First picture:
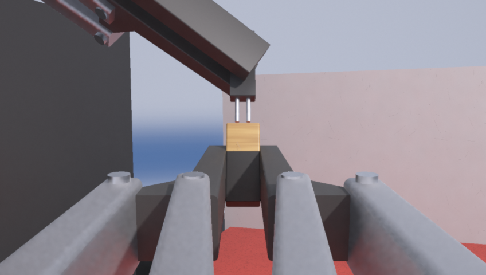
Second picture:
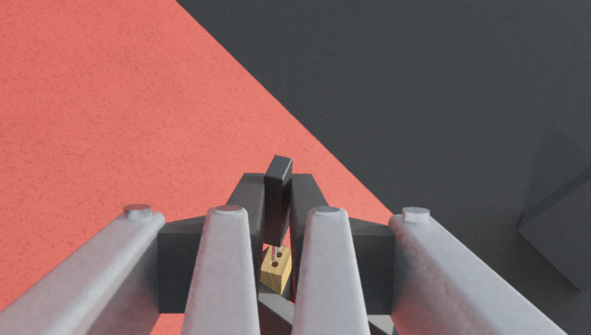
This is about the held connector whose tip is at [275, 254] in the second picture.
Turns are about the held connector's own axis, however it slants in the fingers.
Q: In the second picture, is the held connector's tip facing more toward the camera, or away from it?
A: Away

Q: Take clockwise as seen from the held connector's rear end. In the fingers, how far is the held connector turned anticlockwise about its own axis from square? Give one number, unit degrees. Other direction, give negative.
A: -17
